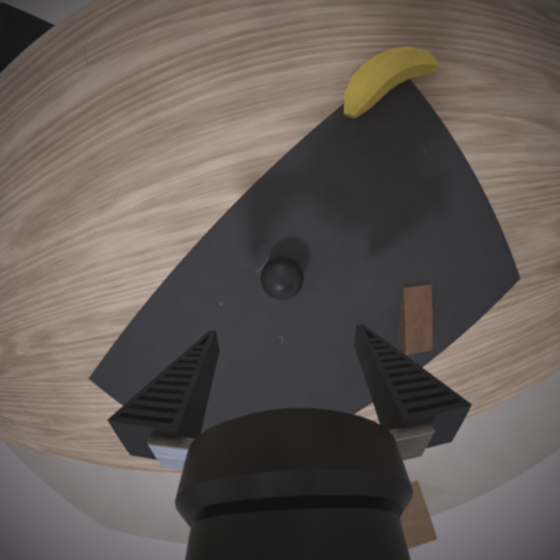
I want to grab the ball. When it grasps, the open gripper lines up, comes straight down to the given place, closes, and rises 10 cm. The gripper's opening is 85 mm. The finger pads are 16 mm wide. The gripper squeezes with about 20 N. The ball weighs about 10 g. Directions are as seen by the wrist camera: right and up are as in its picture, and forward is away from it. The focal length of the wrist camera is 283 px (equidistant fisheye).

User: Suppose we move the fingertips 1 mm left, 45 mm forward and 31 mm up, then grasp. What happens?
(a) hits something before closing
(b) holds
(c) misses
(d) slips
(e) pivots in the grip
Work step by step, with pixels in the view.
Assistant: Open fingertips: (228, 289) and (339, 284)
Their height above the table: 12 mm
Way in: clear.
The fingers overlap it by 20 mm from their tips.
Width at the pads: 31 mm
Once gripped, the pads press on it about 10° from head-on.
Weight: about 10 g
Center of mass: (282, 278), 9 mm horizontally from the middle of where it's gripped
The pads can hold that.
Answer: b

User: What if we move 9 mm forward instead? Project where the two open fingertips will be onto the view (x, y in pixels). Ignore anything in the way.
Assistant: (220, 338) and (351, 332)

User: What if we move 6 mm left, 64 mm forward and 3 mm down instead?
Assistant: (227, 328) and (328, 324)

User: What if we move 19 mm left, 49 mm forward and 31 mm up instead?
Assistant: (206, 288) and (315, 284)

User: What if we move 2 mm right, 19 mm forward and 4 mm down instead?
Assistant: (226, 340) and (350, 335)

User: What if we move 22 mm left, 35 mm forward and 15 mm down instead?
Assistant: (200, 349) and (313, 346)

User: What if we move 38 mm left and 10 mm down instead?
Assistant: (163, 353) and (294, 352)

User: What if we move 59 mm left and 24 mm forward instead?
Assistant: (149, 330) and (261, 329)
